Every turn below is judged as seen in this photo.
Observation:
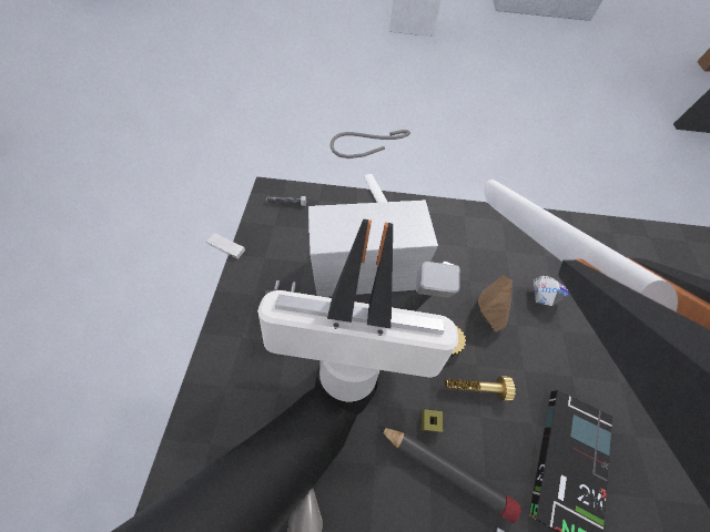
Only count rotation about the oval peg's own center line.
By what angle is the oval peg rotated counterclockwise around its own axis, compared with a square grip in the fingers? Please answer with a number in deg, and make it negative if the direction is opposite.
32
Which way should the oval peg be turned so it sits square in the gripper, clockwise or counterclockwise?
Clockwise
